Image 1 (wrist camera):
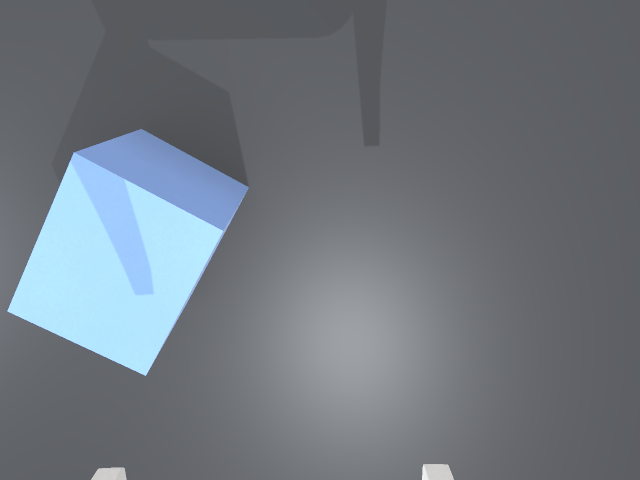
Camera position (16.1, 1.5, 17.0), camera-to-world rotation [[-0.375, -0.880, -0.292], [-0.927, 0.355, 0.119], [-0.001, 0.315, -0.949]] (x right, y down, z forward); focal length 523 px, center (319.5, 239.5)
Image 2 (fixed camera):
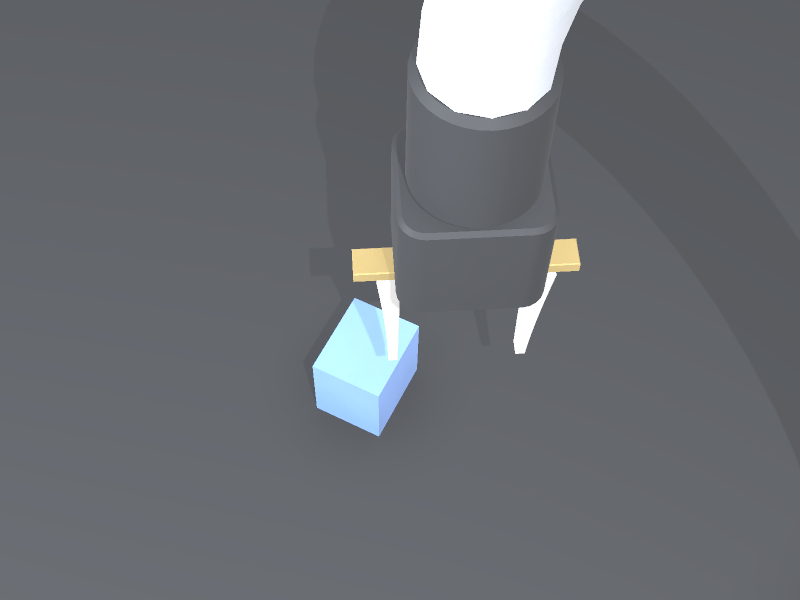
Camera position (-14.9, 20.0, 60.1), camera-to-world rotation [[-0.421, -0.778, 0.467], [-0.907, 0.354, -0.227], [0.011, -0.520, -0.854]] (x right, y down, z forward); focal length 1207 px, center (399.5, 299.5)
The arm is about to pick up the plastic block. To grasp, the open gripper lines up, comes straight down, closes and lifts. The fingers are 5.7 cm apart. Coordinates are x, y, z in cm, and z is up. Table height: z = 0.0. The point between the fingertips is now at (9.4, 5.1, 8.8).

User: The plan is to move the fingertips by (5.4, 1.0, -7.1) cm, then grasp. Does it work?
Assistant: No.

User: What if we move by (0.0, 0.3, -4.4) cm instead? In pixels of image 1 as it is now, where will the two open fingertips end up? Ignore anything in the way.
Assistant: (174, 362) and (382, 359)

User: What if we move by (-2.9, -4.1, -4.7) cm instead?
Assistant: (361, 388) and (561, 386)
